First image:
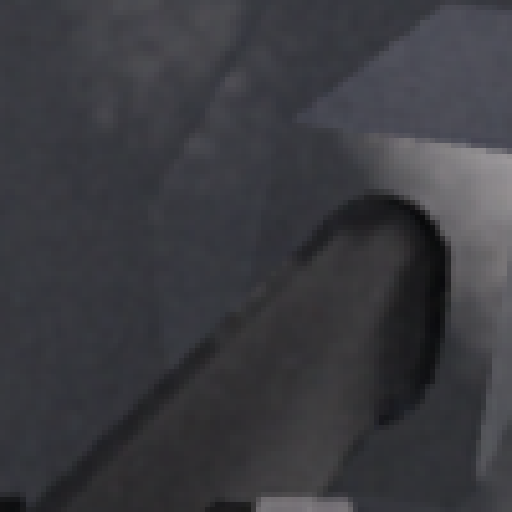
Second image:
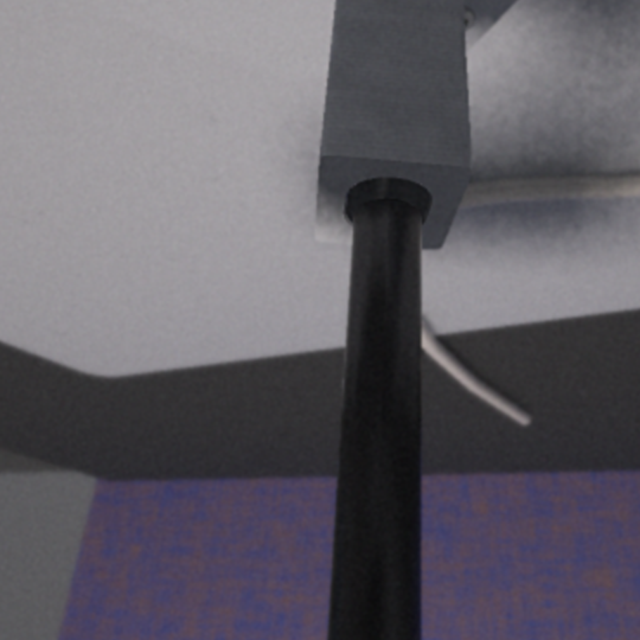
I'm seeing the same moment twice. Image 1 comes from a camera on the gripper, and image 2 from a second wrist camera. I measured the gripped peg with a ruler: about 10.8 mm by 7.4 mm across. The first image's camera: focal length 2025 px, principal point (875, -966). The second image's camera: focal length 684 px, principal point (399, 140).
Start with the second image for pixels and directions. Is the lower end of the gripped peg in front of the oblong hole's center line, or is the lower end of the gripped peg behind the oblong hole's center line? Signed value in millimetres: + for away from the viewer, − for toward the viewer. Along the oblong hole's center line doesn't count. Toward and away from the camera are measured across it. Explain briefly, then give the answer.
The second image: tip at (387, 220), oblong hole at (387, 208)
The first image: tip at (367, 297), oblong hole at (371, 311)
Let g be the gap along the axis, d the offset away from the second image's camera, and s the offset to the right in the second image
s ≈ 0.1 mm
In the second image it looks 1.4 mm out along the axis: 0.87 g + 0.49 d = 1.4
In the first image it looks -0.3 mm out along the axis: 0.34 g - 0.73 d + 0.6 s = -0.3
Solving: g = 1.1 mm, d = 1.0 mm
Final answer: 1.0
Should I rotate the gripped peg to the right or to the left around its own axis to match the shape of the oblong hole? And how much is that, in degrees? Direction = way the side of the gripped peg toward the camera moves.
right, 6°
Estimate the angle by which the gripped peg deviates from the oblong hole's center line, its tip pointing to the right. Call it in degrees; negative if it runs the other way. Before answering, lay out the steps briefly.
Tip at (387, 220)
30 mm back along its center line: (377, 533)
If it were straight, that would be at (377, 532)
The difference has a component of 0.2 px to the left
At about 11.76 px/mm, that's 0.2 / 11.76 = 0.0 mm
Its tail end leans asin(0.0 / 30) = 0° that way
Final answer: 0
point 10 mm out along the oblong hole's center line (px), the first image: (326, 366)
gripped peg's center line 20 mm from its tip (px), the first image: (267, 414)
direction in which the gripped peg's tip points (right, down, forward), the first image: [0.01, 0.30, 0.95]
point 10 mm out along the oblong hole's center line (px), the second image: (384, 294)
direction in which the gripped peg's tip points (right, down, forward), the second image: [0.02, -0.82, 0.57]
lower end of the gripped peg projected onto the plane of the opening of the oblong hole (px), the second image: (387, 212)
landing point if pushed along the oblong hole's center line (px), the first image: (371, 292)
